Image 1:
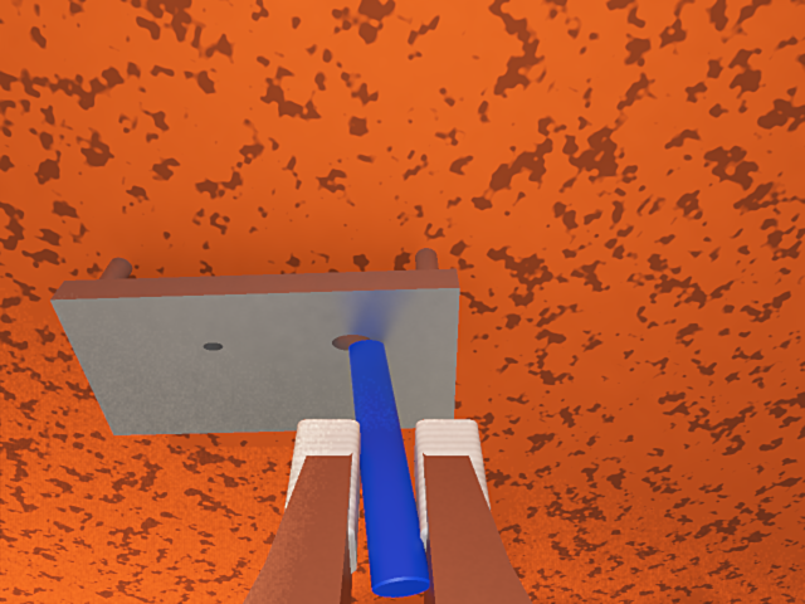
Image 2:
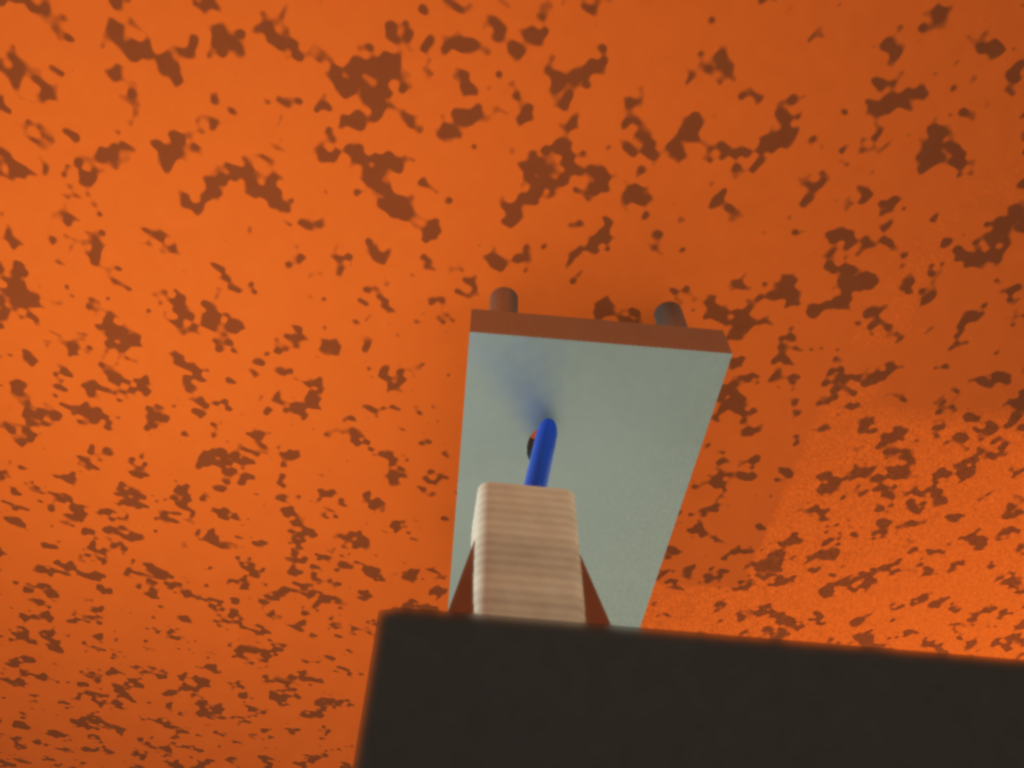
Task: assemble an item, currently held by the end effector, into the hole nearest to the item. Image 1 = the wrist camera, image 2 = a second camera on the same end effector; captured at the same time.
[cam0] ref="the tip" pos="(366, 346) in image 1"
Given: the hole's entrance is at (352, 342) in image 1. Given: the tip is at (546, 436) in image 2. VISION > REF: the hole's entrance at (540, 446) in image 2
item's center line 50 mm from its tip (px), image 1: (394, 540)
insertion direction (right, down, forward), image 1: [0.00, -0.60, 0.80]
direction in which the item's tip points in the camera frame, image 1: [-0.11, -0.45, 0.89]
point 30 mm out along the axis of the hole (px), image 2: (546, 593)
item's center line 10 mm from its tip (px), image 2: (538, 471)
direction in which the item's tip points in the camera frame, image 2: [0.16, -0.49, 0.86]
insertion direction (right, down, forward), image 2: [0.00, -0.60, 0.80]
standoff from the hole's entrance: 0.6 mm
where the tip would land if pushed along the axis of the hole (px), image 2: (546, 433)
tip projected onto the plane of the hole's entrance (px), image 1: (366, 344)

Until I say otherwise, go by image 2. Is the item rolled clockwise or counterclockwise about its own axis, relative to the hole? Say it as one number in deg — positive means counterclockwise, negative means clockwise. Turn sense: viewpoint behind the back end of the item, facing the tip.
-2

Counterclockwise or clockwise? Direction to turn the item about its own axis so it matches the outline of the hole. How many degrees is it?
counterclockwise, 2 degrees

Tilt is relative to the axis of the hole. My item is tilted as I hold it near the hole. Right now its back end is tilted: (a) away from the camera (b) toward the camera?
b

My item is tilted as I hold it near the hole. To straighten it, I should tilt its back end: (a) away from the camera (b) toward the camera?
a

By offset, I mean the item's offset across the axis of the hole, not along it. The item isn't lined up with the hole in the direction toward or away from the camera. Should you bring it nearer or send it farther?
Farther

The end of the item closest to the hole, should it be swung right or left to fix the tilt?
It should be swung left.

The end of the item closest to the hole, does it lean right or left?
It leans right.
